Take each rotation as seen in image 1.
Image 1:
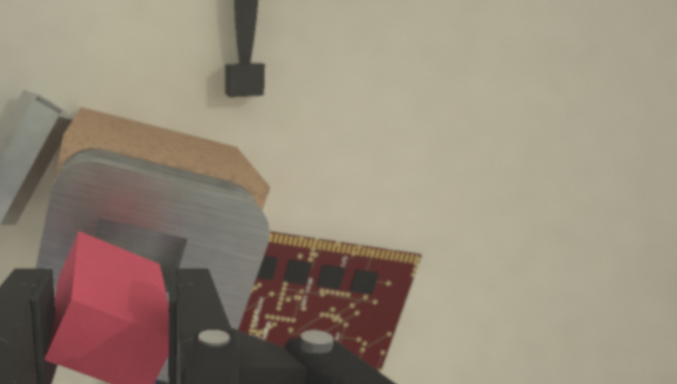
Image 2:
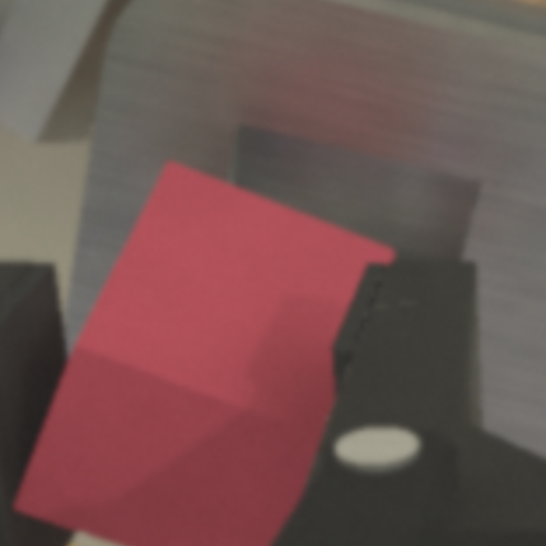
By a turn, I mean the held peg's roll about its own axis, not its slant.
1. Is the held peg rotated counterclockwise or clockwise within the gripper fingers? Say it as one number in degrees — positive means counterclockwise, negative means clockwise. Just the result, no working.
-25

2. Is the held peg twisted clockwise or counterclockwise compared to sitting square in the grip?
Clockwise

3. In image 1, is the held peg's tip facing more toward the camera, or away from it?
Away
